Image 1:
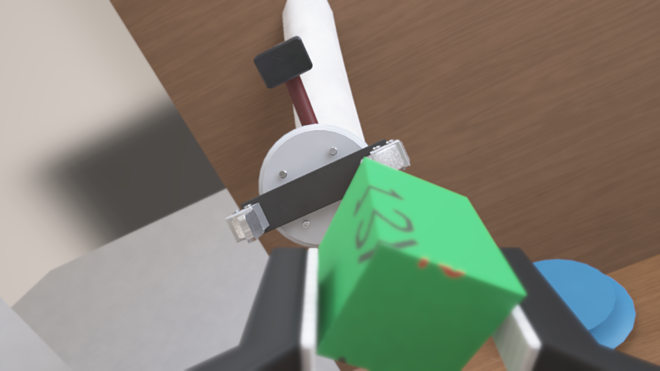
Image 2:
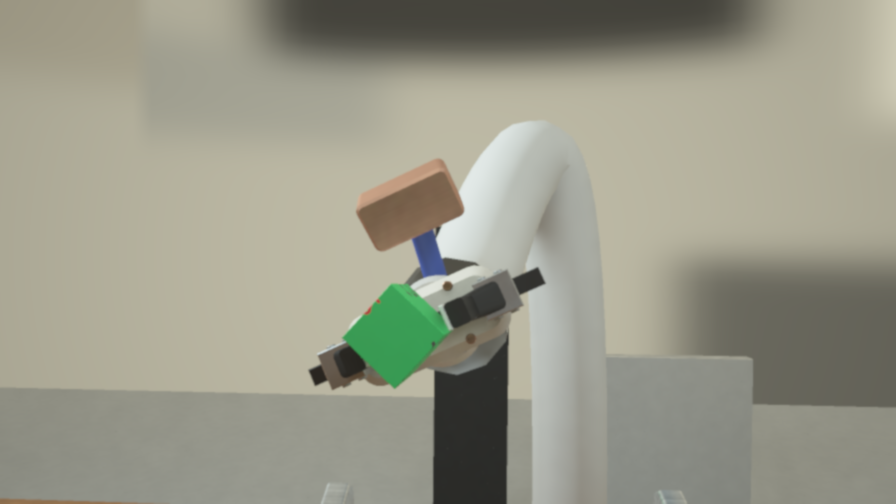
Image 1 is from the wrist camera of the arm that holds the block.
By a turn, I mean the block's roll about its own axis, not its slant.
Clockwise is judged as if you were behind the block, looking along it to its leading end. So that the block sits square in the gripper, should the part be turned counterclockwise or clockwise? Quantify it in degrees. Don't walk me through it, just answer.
23° counterclockwise
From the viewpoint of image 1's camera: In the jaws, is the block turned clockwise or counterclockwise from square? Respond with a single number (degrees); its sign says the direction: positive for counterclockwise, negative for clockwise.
-23
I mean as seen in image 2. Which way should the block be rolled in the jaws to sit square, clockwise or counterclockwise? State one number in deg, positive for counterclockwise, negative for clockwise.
-23
